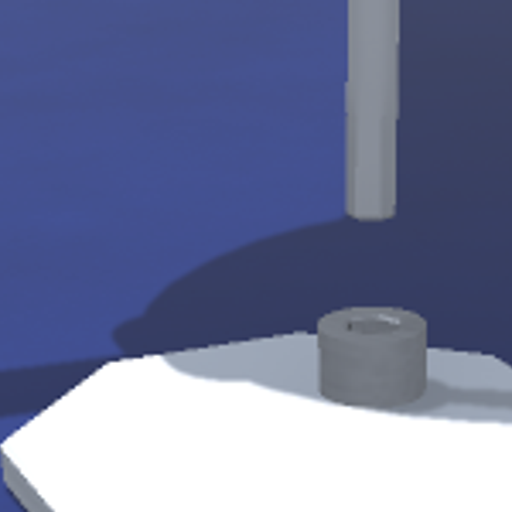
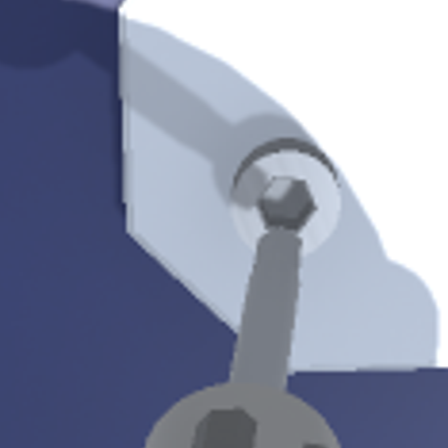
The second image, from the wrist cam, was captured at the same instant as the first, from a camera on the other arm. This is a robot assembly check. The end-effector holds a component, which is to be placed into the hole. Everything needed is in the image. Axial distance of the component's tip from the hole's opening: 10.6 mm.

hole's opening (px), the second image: (285, 205)
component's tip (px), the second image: (279, 248)
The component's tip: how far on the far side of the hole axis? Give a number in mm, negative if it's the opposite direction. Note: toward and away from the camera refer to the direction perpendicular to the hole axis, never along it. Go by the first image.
2.1
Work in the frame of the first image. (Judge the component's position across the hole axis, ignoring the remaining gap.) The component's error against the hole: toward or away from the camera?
Away
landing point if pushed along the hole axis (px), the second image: (278, 224)
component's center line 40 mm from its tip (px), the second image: (252, 410)
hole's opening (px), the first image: (372, 324)
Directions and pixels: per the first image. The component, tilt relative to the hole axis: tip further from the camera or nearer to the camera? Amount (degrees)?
nearer, 7°
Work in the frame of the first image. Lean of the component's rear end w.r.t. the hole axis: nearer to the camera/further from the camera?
further
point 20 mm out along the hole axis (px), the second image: (289, 252)
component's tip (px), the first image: (370, 216)
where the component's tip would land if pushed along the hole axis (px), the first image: (370, 317)
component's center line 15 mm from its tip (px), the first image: (372, 60)
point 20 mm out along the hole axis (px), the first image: (371, 126)
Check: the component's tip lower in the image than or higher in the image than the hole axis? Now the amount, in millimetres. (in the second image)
lower, 2.0 mm
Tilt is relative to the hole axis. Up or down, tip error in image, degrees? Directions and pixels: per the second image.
Up 6°
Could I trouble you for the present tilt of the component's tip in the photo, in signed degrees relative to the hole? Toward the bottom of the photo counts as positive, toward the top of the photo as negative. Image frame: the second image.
-6°
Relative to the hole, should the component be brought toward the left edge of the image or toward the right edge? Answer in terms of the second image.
It should be brought toward the right edge.
